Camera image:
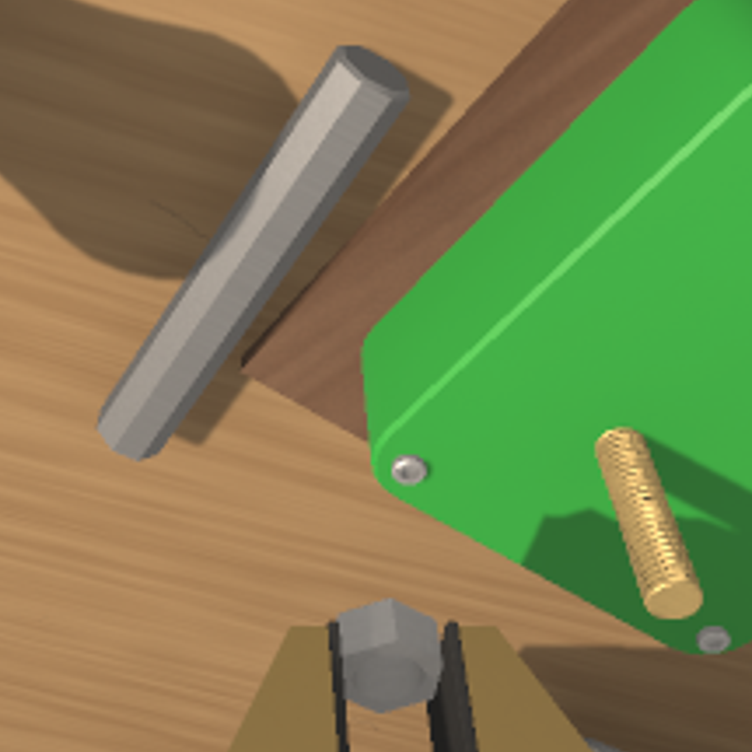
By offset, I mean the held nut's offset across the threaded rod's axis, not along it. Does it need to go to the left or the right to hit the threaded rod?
right

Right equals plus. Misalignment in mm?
-29 mm

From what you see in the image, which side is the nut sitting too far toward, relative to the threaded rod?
The left

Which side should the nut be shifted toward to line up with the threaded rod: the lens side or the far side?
the far side

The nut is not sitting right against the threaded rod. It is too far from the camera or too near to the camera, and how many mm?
Too near to the camera, by 10 mm.
